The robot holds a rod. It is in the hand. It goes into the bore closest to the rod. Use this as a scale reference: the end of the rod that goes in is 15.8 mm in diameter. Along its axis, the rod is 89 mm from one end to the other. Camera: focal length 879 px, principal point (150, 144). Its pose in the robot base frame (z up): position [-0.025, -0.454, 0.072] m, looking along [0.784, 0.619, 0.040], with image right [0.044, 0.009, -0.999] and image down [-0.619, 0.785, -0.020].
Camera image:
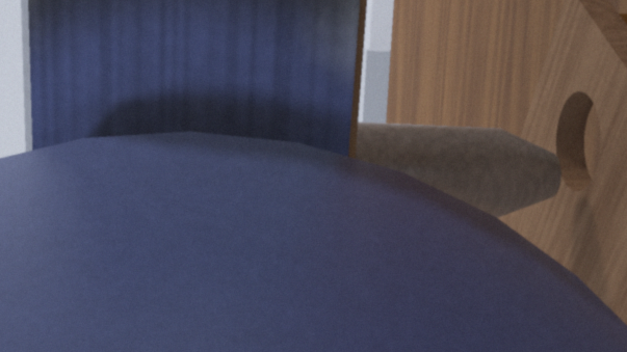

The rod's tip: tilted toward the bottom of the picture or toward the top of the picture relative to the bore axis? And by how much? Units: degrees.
1° down

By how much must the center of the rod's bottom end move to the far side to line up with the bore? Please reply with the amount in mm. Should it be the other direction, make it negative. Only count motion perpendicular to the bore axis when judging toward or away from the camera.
+1.6

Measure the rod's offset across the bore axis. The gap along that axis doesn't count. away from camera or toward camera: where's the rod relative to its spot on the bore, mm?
toward camera, 1.6 mm

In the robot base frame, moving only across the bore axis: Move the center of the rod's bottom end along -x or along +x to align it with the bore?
+x

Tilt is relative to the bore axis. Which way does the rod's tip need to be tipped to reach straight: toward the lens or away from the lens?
Toward the lens, by 2°.

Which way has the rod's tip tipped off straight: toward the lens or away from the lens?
Away from the lens, by 2°.

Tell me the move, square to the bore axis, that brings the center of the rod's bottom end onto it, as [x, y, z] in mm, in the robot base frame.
[5.1, -3.8, 0.0]

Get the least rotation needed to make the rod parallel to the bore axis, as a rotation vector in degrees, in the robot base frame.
[-2, 0, 0]

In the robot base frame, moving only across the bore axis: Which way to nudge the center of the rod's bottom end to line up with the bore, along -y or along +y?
-y
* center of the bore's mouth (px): (576, 141)
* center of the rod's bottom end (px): (550, 175)
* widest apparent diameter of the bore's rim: 100 px
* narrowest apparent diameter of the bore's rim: 44 px
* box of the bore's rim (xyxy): [556, 91, 600, 191]
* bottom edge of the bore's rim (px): (576, 191)
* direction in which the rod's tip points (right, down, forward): [1.00, 0.04, -0.01]
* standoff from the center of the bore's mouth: 5.1 mm
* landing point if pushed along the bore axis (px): (580, 175)
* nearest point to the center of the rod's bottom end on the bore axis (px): (547, 140)
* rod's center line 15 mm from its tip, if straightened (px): (464, 173)
